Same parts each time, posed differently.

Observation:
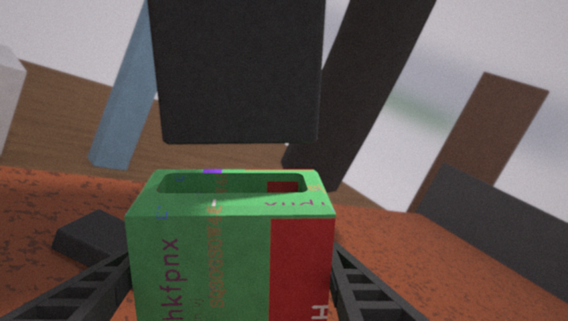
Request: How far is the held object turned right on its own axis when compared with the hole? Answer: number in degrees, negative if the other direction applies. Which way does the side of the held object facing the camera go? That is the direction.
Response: +1
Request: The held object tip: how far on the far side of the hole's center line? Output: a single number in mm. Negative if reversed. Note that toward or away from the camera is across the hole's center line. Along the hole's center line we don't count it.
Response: -1.2
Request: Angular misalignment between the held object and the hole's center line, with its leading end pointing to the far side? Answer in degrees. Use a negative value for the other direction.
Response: +4
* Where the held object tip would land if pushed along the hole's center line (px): (241, 183)

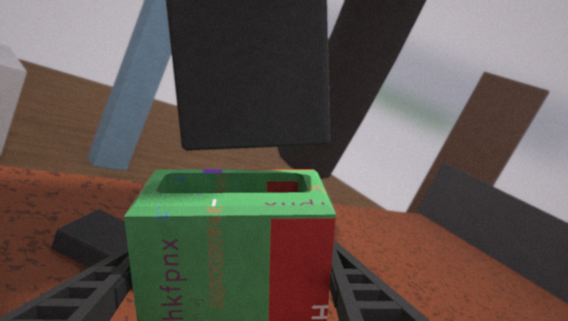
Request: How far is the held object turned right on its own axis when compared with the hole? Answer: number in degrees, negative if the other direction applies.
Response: -6
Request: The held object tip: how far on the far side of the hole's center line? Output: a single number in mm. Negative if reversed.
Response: +0.9
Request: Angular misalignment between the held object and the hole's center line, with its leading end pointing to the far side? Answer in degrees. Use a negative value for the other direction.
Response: -7
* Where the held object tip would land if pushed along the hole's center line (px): (257, 180)

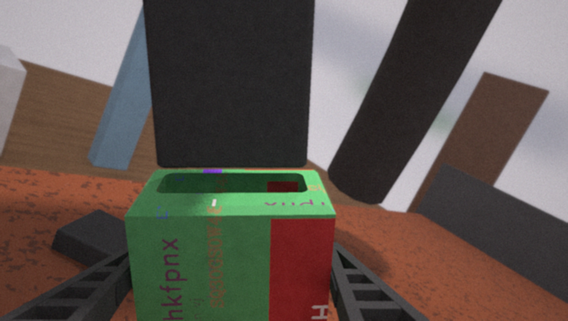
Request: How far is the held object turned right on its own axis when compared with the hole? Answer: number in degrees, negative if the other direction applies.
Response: 0
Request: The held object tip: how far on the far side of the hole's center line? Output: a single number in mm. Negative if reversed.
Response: 0.0
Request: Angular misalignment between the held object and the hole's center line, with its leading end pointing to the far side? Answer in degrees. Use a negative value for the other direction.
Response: 0
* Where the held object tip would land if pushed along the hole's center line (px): (234, 182)

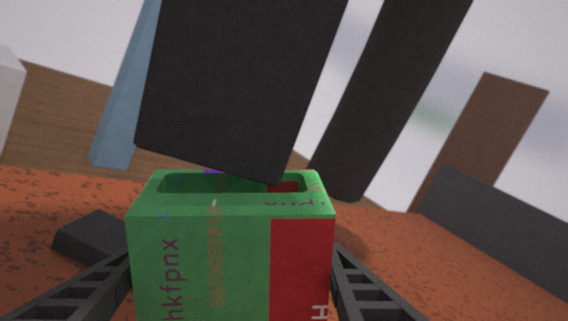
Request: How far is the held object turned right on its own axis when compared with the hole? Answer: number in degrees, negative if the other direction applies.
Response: -2
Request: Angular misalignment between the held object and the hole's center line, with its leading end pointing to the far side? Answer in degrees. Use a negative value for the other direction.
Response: +6
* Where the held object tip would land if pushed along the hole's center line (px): (211, 182)

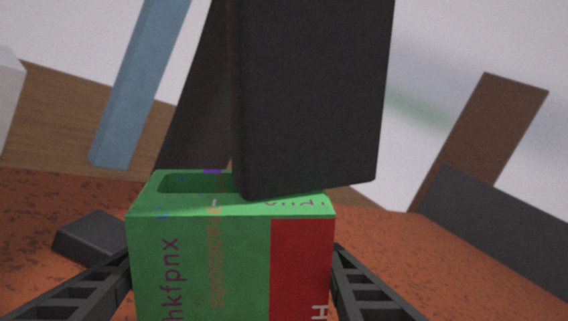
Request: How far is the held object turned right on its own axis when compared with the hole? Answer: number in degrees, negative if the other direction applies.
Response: +17
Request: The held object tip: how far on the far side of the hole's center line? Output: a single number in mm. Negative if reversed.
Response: -1.5
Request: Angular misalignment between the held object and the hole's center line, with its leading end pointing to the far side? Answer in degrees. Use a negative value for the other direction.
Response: +1
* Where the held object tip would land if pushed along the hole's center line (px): (305, 185)

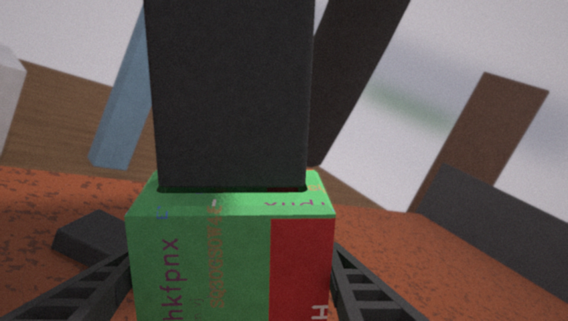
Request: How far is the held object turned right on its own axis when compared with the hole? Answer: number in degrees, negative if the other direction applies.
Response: 0
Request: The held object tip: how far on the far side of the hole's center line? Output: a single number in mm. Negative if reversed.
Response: 0.0
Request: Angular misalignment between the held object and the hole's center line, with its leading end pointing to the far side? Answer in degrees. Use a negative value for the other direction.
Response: 0
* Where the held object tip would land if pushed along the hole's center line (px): (234, 182)
